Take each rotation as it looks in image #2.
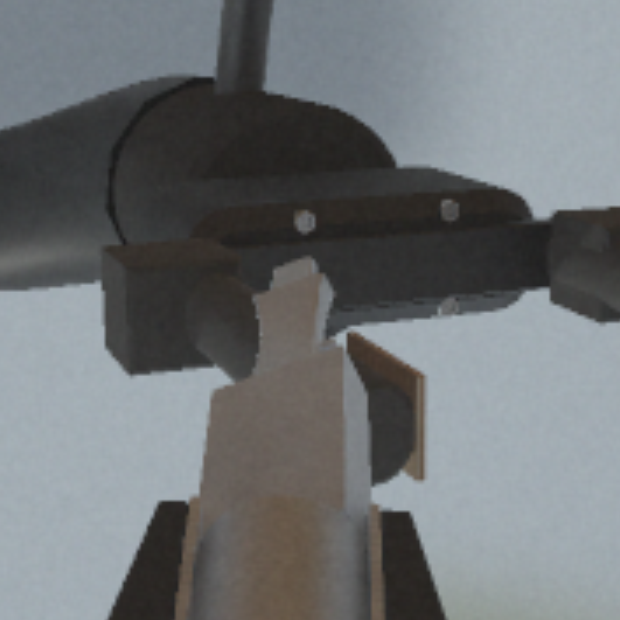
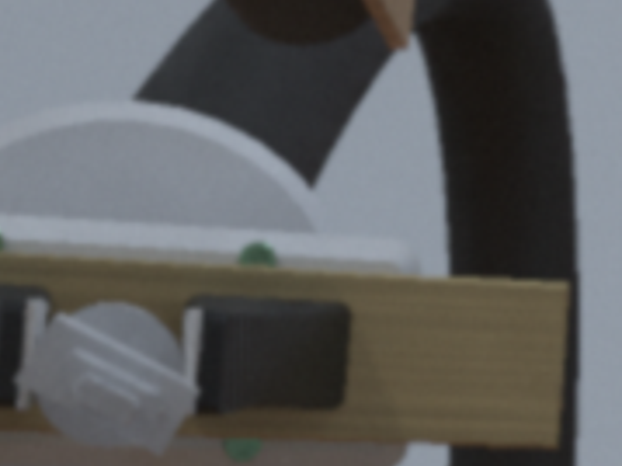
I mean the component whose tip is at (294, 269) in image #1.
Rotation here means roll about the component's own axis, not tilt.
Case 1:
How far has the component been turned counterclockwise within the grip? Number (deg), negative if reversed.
-26
